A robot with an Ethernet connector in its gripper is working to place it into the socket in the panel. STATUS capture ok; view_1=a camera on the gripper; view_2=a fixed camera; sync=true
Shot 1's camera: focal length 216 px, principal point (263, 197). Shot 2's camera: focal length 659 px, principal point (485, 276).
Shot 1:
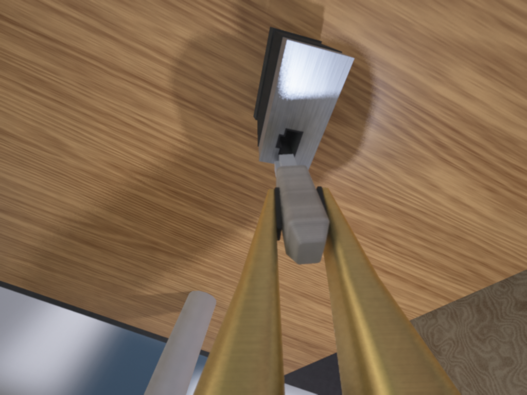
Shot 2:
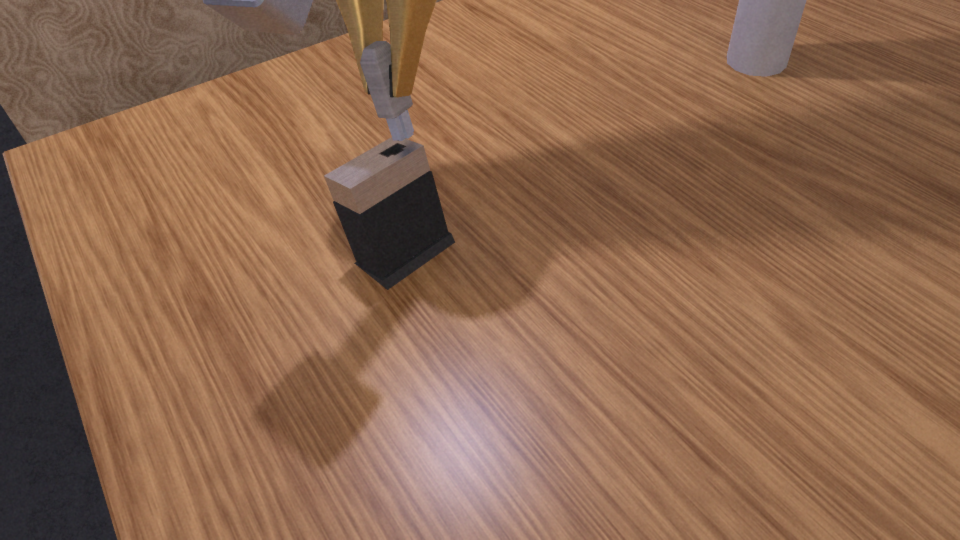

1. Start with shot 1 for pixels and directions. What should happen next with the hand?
Swing the Ethernet connector's rear end 2° to the left, pivoting on its tip. Roll it 14° clockwise, as seen from its rear end. Shift the Ethernet connector 5 mm to the right and 8 mm nearer to the camera. Then push it straight in.
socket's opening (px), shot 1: (290, 143)
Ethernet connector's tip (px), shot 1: (285, 164)
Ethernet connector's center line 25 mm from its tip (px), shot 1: (294, 197)
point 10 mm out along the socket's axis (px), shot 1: (293, 153)
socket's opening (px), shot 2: (392, 150)
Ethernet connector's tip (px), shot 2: (403, 136)
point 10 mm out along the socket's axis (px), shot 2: (387, 134)
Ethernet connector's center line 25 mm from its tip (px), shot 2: (390, 94)
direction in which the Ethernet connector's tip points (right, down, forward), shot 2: [0.21, 0.78, 0.59]
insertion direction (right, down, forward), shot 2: [0.19, 0.77, 0.62]
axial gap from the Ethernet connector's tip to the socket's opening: 4 mm
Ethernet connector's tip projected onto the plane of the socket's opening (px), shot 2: (405, 142)
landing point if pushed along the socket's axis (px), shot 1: (284, 160)
